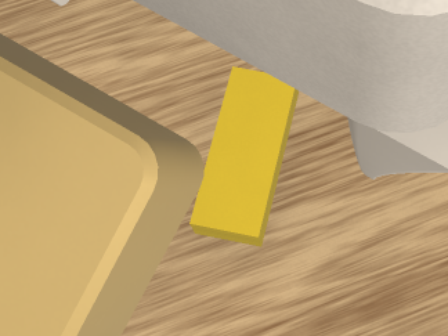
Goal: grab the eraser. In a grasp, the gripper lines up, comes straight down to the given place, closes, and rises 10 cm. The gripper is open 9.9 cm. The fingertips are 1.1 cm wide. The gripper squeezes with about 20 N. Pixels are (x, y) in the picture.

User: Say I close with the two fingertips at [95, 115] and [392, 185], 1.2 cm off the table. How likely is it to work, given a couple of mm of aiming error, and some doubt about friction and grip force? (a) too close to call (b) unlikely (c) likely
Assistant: a
